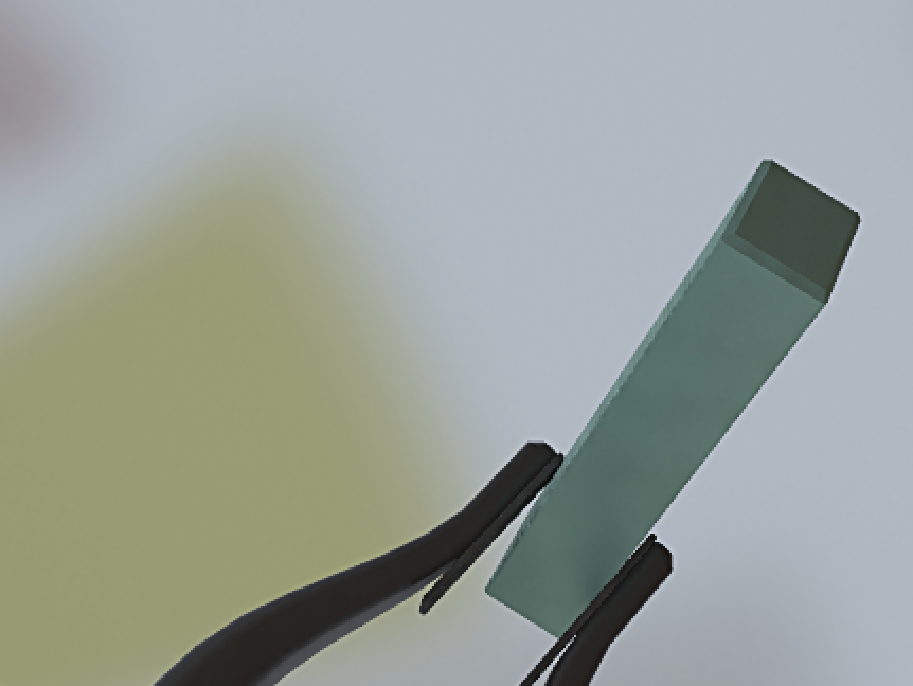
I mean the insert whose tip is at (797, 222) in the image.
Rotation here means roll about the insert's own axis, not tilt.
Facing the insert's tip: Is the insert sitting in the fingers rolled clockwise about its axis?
No
